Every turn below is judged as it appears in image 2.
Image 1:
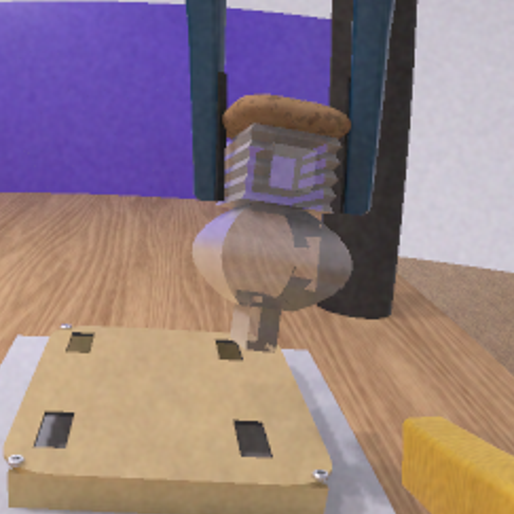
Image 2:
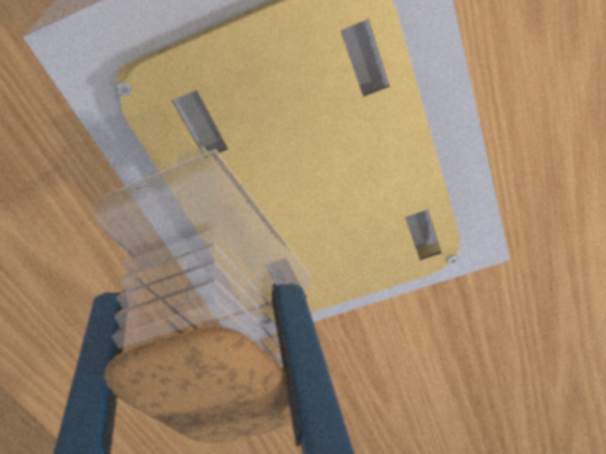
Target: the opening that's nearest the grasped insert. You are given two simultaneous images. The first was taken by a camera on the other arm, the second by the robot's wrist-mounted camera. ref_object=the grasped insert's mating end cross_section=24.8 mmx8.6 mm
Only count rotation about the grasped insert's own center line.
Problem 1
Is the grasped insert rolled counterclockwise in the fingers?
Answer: Yes
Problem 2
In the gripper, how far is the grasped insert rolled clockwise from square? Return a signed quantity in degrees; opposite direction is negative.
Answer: -29
